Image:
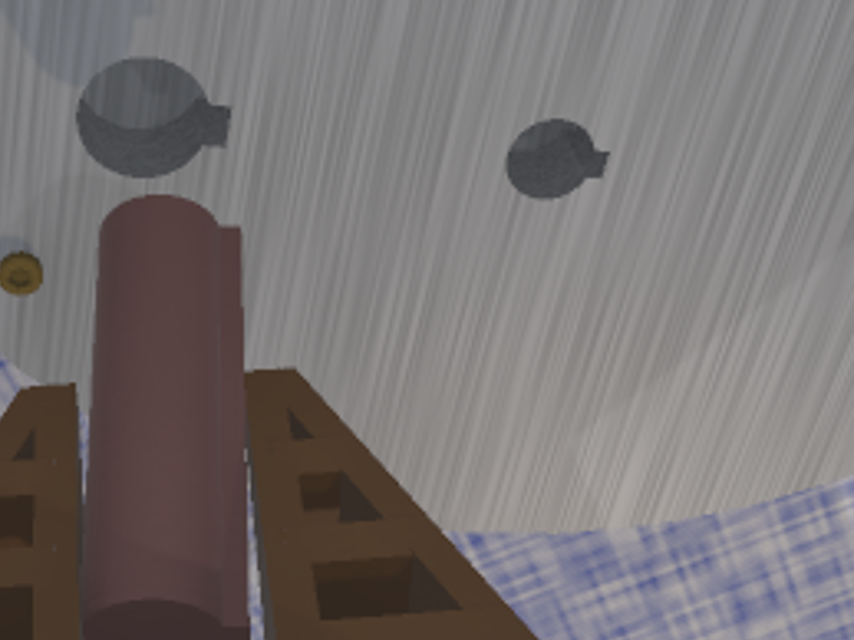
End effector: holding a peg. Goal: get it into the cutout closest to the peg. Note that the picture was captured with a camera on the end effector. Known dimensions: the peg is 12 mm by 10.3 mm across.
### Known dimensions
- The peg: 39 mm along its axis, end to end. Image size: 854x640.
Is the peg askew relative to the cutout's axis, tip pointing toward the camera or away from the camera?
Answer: toward
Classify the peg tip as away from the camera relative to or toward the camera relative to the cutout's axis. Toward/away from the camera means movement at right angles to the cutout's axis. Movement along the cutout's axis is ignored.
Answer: away
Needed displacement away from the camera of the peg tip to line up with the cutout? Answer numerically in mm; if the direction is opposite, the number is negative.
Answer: -6.1
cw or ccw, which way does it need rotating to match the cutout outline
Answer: cw
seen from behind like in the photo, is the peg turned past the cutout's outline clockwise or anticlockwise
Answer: anticlockwise
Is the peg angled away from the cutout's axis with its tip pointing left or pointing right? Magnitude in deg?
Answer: right, 4 deg
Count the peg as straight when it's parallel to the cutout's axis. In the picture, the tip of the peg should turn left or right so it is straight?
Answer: left
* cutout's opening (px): (143,119)
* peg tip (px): (160,238)
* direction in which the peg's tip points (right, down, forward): [-0.02, -0.77, 0.64]
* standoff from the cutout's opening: 10.2 mm
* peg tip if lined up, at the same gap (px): (147,174)
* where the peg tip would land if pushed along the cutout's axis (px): (155,180)
